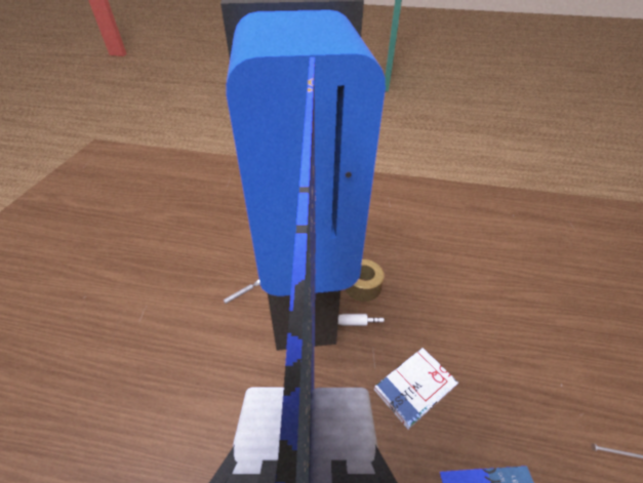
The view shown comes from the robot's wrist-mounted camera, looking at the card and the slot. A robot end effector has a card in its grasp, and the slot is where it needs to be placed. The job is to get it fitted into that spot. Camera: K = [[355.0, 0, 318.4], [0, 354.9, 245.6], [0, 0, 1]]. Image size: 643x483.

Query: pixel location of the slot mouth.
(336, 175)

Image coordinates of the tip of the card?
(313, 167)

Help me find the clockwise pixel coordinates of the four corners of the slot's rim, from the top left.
(337, 87), (344, 87), (336, 237), (331, 237)

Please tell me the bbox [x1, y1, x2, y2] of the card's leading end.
[310, 64, 315, 241]

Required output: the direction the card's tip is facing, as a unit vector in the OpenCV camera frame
[0.00, -0.64, 0.77]

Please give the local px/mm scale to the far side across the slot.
2.6

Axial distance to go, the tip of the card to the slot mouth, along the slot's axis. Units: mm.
11 mm

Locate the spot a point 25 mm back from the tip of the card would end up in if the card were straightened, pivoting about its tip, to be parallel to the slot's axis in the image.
(325, 229)

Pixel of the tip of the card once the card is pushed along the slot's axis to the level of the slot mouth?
(309, 147)

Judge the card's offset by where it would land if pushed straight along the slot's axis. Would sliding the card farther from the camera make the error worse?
No

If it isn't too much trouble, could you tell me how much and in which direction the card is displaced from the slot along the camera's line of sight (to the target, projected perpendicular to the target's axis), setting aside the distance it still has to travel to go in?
12 mm toward the camera

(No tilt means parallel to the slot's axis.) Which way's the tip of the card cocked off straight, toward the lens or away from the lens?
Away

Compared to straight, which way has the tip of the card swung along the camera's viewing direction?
Away from the camera

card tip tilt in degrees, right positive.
6

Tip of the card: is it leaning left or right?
Right.

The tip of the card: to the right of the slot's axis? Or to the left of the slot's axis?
left
